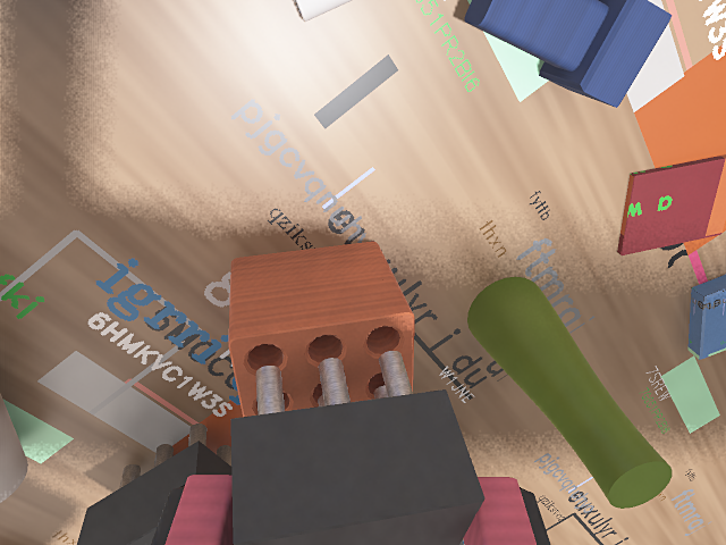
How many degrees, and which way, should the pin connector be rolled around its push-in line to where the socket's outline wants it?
2.7° counterclockwise.
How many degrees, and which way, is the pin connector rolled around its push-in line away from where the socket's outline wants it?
2.7° clockwise.
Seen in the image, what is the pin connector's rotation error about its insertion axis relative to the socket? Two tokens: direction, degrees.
clockwise 2.7
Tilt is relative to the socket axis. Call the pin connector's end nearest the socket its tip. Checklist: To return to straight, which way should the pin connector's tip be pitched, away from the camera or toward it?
The tip should be pitched 14.2° away from the camera.
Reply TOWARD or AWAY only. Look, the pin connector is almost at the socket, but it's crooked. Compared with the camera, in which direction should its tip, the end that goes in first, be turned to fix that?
AWAY
